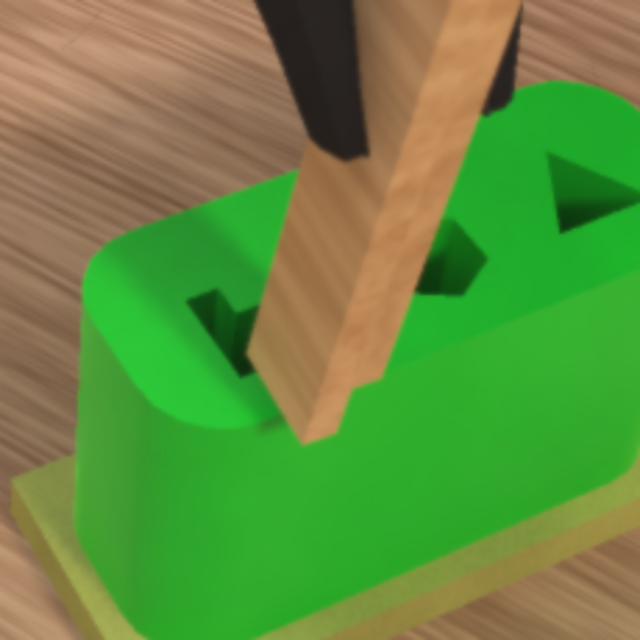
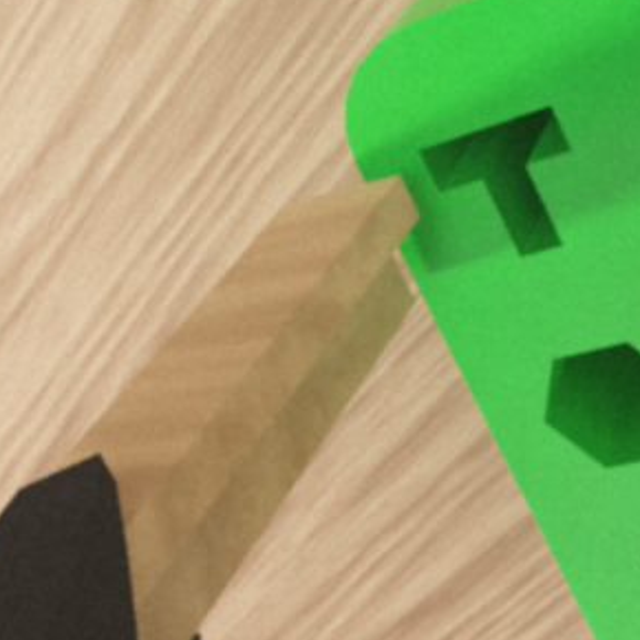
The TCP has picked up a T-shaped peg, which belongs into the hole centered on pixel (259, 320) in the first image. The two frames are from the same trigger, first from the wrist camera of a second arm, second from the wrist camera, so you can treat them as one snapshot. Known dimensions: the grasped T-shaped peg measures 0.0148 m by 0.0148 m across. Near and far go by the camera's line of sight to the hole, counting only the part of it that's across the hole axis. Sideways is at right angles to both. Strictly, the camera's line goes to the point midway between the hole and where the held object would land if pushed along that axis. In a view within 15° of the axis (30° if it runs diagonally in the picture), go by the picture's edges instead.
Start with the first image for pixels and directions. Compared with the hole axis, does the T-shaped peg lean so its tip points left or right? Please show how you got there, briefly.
Tip at (322, 382)
50 mm back along its center line: (404, 139)
If it were straight, that would be at (366, 108)
The difference has a component of 41.6 px right
At about 8.96 px/mm, that's 41.6 / 8.96 = 4.6 mm
Its rear end leans asin(4.6 / 50) = 5° that way, so its tip points left
=> left

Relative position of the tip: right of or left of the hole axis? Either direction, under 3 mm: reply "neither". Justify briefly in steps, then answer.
Tip at (322, 382), hole at (259, 320)
Gap along the axis ≈ 4.3 mm
Pushed straight in, it lands at (319, 403)
Its miss has a component of 70.8 px right
Scale that way ≈ 7.57 px/mm
Offset = 70.8 / 7.57 = 9.4 mm
=> right

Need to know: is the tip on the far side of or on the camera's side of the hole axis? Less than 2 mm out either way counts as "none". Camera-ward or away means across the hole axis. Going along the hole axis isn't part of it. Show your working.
The first image: tip at (322, 382), hole at (259, 320)
The second image: tip at (370, 246), hole at (512, 190)
Let g be the gap along the axis, d the offset away from the first image's camera, and s the offset to the right in the first image
s ≈ 9.4 mm
In the first image it looks -6.9 mm out along the axis: 0.65 g + 0.76 d - 0.02 s = -6.9
In the second image it looks -10.8 mm across the axis (right is positive): 0.99 d + 0.16 s = -10.8
Solving: g = 4.2 mm, d = -12.4 mm
=> camera's side

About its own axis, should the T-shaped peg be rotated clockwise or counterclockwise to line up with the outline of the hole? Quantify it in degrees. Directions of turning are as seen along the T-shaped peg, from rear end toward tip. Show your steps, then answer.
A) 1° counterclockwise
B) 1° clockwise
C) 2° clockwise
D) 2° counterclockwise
Across its tip, its midline runs from (295, 338) to (351, 428)
Matched to the hole, that would run from (293, 338) to (353, 428)
So it's rolled about 2° clockwise
=> D

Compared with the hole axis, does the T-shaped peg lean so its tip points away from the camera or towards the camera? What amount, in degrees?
away, 4°
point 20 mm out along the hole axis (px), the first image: (272, 220)
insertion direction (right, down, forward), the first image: [0.02, 0.75, 0.67]
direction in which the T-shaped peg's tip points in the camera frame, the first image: [-0.06, 0.68, 0.73]
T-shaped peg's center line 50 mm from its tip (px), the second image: (141, 553)
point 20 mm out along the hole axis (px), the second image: (466, 282)
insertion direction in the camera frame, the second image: [0.42, -0.43, 0.80]
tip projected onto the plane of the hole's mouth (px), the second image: (382, 228)

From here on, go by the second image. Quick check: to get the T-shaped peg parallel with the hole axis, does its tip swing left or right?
left

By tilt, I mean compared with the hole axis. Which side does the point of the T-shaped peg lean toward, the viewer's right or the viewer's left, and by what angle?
The viewer's right, 3°
